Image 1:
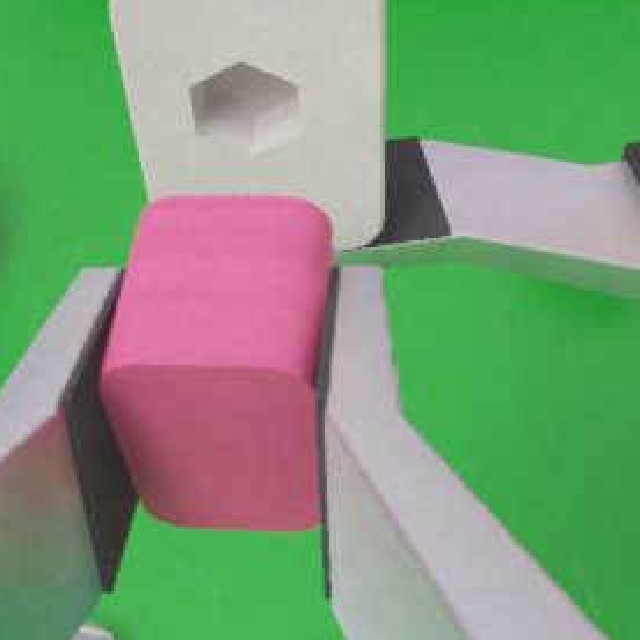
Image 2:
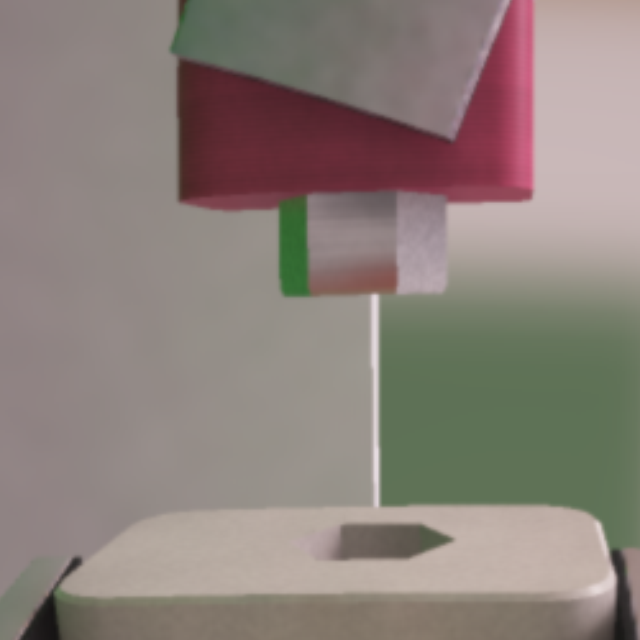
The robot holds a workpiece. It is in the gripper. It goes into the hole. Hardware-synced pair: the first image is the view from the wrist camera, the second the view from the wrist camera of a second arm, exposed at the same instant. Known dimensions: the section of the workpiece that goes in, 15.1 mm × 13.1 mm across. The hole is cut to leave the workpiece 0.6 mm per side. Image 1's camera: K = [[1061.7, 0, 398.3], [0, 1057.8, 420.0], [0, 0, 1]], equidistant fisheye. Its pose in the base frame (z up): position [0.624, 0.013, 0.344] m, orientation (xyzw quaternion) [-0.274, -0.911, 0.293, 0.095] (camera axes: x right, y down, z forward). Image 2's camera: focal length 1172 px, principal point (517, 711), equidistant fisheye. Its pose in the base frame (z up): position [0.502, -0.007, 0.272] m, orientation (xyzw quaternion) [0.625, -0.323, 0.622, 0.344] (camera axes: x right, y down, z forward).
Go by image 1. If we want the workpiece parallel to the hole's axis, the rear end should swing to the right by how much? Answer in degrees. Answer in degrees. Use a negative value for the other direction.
+2
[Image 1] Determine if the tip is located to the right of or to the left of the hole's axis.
Right
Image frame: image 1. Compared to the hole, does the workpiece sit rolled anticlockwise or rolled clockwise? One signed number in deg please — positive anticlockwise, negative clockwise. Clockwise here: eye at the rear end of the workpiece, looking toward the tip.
0
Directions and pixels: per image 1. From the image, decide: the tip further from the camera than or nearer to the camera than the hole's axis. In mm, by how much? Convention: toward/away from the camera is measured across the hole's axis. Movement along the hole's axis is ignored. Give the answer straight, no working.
0.9 mm nearer
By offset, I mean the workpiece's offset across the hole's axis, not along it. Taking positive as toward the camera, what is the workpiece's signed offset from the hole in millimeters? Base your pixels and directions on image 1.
+0.9 mm
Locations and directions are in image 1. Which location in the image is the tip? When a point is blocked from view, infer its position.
(254, 237)
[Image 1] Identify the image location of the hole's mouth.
(245, 110)
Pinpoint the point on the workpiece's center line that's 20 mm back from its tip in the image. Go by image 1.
(232, 374)
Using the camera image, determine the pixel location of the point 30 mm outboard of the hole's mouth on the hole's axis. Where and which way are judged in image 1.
(220, 278)
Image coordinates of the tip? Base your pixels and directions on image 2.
(362, 294)
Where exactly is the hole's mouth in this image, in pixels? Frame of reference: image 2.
(371, 540)
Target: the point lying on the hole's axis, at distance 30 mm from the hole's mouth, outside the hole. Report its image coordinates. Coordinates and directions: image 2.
(363, 227)
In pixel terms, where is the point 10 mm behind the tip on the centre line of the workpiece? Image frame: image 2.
(361, 184)
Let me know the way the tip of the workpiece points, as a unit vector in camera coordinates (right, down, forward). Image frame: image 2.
[0.00, 0.93, 0.36]
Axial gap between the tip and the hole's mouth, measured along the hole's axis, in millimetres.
23.8 mm
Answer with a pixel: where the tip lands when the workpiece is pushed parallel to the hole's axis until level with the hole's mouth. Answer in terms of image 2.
(370, 549)
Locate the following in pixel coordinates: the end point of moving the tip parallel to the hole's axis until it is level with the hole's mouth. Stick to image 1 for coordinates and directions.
(271, 108)
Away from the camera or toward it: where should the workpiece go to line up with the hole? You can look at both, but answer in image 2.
Away from it
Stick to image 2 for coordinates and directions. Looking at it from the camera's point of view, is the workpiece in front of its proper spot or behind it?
front
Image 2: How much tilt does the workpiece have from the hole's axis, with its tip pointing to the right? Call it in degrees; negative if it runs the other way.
0
